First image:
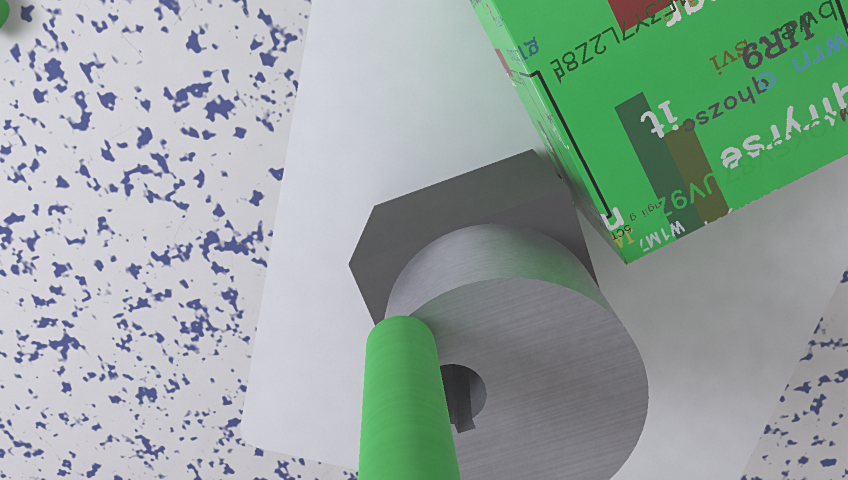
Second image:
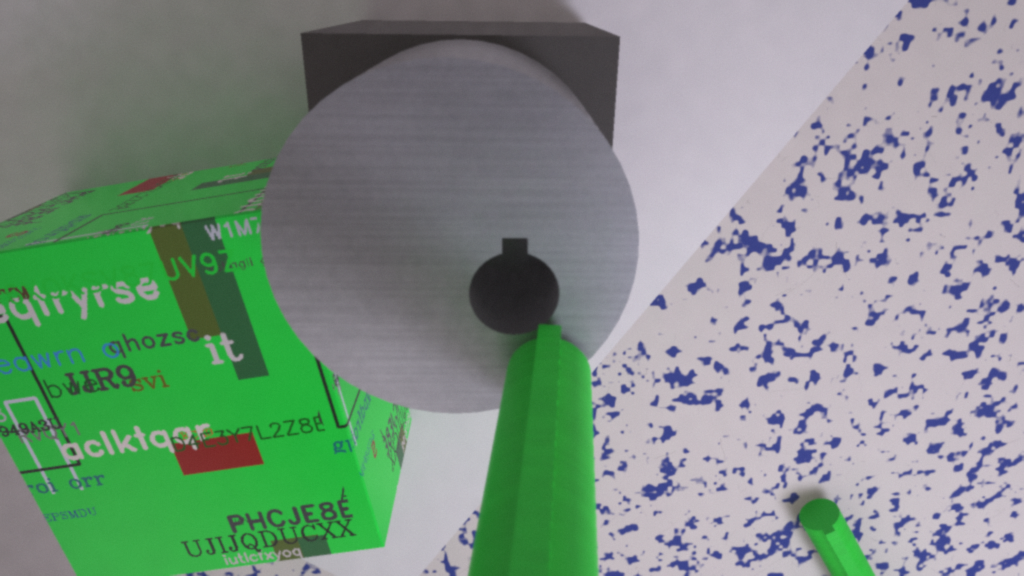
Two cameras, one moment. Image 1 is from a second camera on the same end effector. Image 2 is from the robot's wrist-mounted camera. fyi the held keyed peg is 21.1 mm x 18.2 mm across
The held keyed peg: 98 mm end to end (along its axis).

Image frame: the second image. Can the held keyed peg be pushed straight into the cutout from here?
No. Tilt the held keyed peg's rear end 6° to the right, pivoting on its tip. Move the held keyed peg 5.9 mm to the left and 19.2 mm toward the viewer. Then push it straight in.
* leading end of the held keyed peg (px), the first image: (400, 347)
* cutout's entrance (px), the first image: (452, 394)
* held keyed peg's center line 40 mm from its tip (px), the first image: (406, 441)
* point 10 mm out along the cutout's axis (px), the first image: (452, 416)
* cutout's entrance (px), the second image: (514, 294)
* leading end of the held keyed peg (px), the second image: (548, 375)
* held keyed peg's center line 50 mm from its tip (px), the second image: (536, 543)
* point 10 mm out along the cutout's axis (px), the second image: (515, 315)
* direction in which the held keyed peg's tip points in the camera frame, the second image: [0.09, -0.39, 0.92]
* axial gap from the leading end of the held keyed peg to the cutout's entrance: 1.1 mm
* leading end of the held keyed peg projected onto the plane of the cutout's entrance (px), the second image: (548, 372)
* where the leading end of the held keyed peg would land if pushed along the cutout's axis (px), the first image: (400, 345)
